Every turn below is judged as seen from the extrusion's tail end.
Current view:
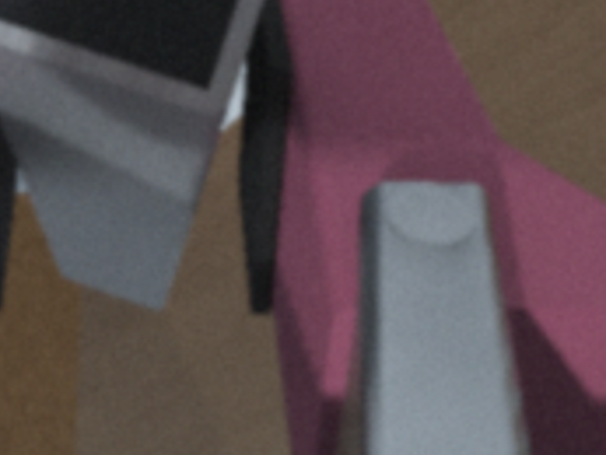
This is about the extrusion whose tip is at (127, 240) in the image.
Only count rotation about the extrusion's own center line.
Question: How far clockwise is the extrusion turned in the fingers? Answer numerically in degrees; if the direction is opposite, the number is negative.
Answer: 18
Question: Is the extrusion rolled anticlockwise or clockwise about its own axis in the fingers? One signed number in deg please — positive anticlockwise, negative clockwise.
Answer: -18
